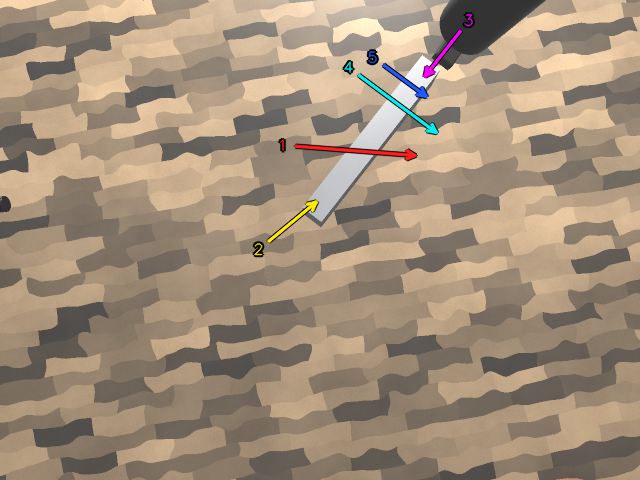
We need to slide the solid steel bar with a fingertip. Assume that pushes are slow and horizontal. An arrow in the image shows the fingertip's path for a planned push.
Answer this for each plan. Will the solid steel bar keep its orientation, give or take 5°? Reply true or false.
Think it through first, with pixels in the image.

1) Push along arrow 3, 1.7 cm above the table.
Center of mass: (370, 143)
Path: (460, 31) to (425, 75)
Looking along the push, its line passes 0.1 cm left of the center of mass.
That leaves almost no lever to turn it.
Answer: true
